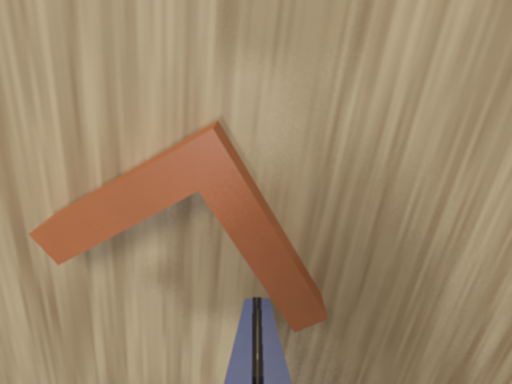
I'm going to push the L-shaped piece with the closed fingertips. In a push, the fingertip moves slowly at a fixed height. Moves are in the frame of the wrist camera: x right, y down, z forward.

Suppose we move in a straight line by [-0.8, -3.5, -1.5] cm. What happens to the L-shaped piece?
It slides, and turns counterclockwise by about 15° (seen from above).
